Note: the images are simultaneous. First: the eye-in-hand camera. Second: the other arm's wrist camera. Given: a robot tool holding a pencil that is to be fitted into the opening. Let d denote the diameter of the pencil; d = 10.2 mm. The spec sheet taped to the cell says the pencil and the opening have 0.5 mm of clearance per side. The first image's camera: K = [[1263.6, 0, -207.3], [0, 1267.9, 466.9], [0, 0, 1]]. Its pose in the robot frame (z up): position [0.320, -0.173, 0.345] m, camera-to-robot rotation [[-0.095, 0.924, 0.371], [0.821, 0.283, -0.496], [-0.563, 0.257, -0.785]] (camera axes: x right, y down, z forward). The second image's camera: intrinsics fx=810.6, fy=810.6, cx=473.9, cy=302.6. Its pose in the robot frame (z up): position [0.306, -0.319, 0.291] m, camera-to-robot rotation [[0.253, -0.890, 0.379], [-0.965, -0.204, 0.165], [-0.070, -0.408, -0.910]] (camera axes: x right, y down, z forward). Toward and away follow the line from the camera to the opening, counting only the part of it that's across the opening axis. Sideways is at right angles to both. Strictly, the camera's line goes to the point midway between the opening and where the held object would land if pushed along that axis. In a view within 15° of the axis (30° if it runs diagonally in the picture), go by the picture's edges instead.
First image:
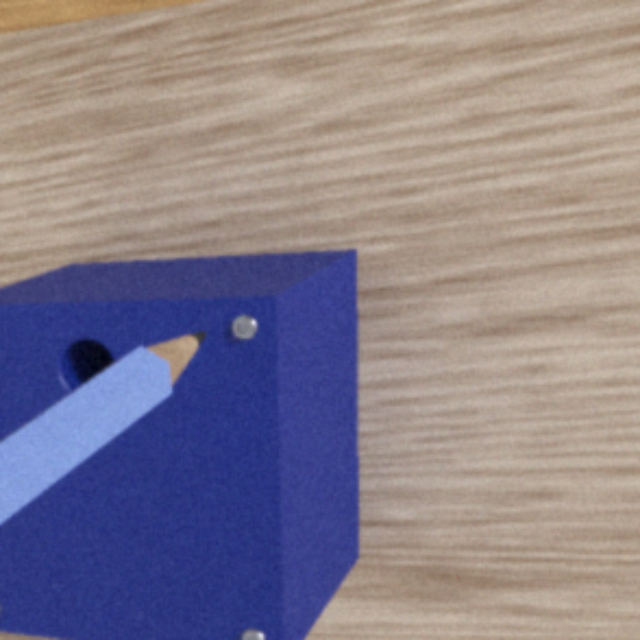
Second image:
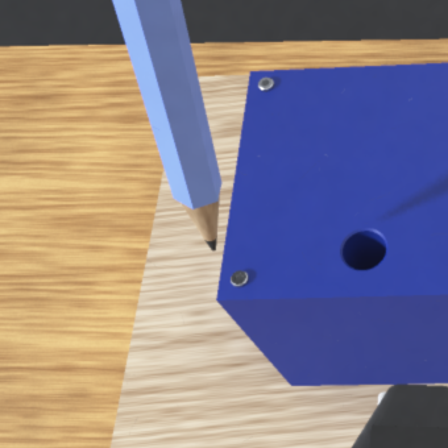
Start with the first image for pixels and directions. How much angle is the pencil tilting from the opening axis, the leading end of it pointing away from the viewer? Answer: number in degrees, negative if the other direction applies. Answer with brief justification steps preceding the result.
If it were straight, the pencil would be seen about 20° from end-on
It's seen about 33° from end-on
Its tail end leans 33 - 20 = 13° away from the viewer, so its leading end points toward the viewer
Final answer: -13
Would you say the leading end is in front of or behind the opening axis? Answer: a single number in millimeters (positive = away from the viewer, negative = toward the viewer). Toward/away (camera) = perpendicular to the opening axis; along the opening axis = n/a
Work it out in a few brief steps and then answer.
The first image: leading end at [203, 333], opening at [86, 368]
The second image: leading end at [213, 249], opening at [364, 249]
Let g be the gap along the axis, d the offset away from the first image's camera, and s the offset downward in the first image
s ≈ 4.5 mm
In the first image it looks -19.7 mm out along the axis: 0.42 g + 0.91 d - 0.02 s = -19.7
In the second image it looks 12.5 mm out along the axis: 0.5 g + 0.06 d + 0.86 s = 12.5
Solving: g = 21.0 mm, d = -31.2 mm
Final answer: -31.2
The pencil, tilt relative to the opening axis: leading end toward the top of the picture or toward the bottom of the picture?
Up
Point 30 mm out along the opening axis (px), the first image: [22, 401]
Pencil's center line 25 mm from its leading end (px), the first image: [129, 387]
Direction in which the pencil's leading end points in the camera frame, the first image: [0.67, -0.40, 0.63]
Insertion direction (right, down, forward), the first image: [0.56, -0.26, 0.79]
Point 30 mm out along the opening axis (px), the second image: [337, 185]
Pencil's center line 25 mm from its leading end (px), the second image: [193, 174]
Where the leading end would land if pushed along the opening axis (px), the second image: [243, 288]
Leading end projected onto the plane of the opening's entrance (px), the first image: [238, 313]
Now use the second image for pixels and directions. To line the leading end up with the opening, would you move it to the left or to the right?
Right
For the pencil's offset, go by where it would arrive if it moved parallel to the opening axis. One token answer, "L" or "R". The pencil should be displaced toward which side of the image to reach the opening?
R
